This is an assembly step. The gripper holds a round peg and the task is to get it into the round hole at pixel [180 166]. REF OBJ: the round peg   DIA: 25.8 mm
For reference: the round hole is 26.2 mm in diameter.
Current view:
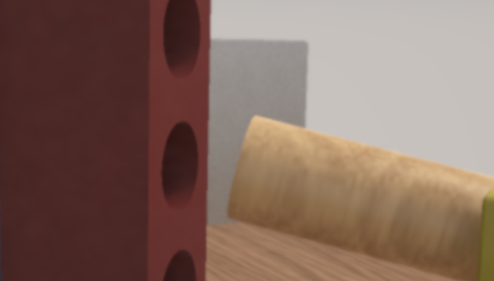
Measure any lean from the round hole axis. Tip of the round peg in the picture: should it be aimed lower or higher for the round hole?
lower
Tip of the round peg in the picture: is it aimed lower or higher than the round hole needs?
higher
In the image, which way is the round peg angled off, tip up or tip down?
Tip up
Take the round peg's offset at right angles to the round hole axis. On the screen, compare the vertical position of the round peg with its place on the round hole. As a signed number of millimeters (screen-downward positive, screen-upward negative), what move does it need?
+1.0 mm
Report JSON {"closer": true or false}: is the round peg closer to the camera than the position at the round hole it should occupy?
{"closer": true}
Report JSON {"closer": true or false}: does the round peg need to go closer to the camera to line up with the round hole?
{"closer": false}
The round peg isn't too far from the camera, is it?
No, it isn't.
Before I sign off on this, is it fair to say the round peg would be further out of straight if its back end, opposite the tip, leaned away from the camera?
Yes
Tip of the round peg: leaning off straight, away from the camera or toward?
Toward
